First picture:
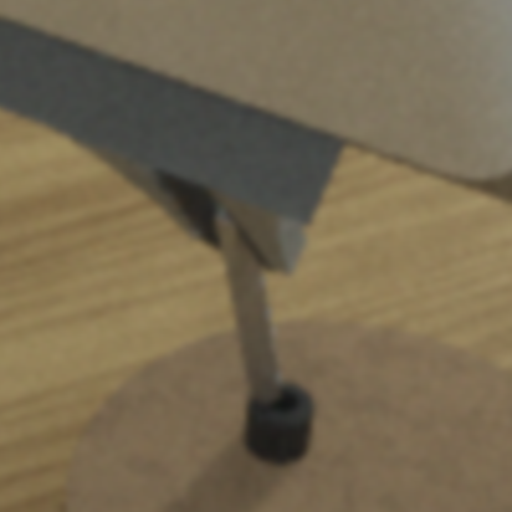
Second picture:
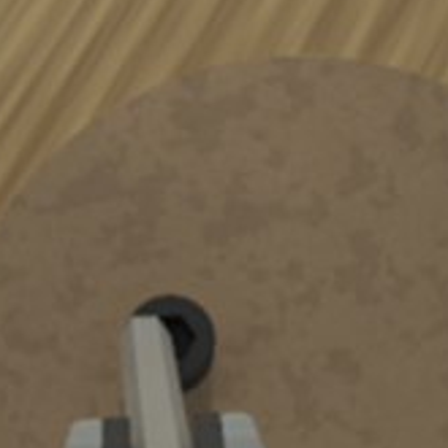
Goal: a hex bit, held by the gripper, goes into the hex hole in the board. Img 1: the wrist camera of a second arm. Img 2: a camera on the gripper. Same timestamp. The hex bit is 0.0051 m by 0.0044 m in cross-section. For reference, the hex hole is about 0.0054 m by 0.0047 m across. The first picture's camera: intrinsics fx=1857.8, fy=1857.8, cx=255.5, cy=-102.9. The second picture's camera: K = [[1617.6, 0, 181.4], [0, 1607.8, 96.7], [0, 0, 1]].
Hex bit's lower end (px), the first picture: (265, 388)
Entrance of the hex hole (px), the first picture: (281, 400)
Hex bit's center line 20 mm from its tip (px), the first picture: (253, 320)
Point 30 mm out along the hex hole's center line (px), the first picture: (307, 218)
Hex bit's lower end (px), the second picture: (144, 337)
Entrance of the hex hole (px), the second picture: (169, 337)
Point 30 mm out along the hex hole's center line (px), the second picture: (169, 264)
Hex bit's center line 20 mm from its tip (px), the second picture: (152, 396)
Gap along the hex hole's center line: 1.0 mm
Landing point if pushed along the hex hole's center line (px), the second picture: (145, 339)
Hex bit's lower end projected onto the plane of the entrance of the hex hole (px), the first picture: (265, 394)

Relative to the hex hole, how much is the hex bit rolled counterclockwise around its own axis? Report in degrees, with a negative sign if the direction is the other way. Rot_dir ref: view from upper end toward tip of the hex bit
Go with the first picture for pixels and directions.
-1

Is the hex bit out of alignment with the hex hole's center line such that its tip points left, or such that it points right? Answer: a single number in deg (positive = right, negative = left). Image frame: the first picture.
+8

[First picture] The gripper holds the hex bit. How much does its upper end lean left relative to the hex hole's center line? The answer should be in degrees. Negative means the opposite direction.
+8

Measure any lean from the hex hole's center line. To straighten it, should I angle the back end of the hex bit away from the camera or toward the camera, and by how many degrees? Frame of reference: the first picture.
Away from the camera, 26 degrees

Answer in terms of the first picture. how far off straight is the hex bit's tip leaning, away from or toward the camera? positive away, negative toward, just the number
+26°

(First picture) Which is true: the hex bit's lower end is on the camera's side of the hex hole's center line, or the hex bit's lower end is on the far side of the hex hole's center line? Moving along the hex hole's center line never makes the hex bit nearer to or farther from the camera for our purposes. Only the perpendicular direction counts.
Far side

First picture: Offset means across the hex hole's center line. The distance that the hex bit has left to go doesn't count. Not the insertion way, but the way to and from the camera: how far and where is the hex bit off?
0.9 mm too far from the camera
